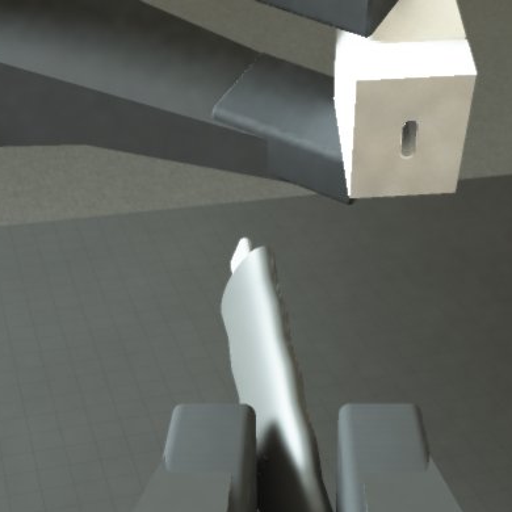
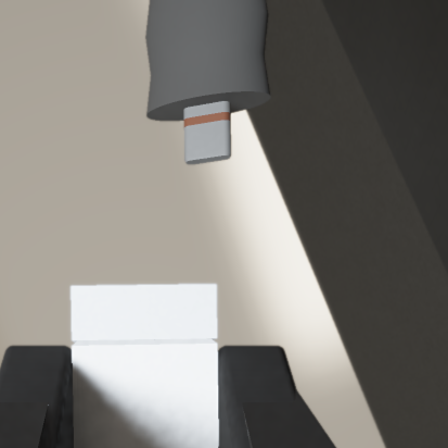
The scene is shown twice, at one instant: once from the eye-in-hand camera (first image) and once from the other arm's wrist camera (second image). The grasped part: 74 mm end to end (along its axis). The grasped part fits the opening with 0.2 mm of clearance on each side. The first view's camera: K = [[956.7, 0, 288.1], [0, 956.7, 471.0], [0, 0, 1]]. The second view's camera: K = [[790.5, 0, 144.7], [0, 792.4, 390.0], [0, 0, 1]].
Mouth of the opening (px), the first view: x=408, y=140
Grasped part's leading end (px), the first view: x=240, y=252
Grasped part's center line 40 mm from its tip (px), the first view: x=290, y=495
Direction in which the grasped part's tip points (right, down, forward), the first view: [-0.17, -0.84, 0.52]
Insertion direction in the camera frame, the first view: [-0.07, -0.85, 0.53]
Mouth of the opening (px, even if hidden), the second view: x=142, y=291
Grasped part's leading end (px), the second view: x=208, y=160
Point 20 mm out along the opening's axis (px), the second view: x=140, y=157
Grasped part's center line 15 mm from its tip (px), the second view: x=205, y=38
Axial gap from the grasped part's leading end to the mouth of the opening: 12.5 mm
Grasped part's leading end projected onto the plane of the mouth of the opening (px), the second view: x=209, y=266
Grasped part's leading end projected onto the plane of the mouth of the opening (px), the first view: x=236, y=190

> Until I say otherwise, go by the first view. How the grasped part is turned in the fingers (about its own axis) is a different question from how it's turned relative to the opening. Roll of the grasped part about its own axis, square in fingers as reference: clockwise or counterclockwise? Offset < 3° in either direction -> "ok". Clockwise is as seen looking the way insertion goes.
Clockwise

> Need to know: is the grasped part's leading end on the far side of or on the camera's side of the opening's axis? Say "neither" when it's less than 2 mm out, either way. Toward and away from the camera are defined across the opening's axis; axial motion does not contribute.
Far side

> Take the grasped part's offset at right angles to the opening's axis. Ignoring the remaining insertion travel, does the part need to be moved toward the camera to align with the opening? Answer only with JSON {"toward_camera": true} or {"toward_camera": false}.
{"toward_camera": true}

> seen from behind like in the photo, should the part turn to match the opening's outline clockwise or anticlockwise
anticlockwise

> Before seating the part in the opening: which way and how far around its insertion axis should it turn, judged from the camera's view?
counterclockwise 22°

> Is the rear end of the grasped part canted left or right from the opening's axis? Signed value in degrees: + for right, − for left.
6

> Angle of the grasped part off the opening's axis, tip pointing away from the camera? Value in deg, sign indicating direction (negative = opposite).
-1

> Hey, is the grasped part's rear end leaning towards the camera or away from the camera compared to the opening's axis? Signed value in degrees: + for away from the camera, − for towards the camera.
1

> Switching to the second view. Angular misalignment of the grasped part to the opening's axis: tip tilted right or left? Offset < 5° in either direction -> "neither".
neither

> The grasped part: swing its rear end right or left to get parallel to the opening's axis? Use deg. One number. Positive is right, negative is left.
0
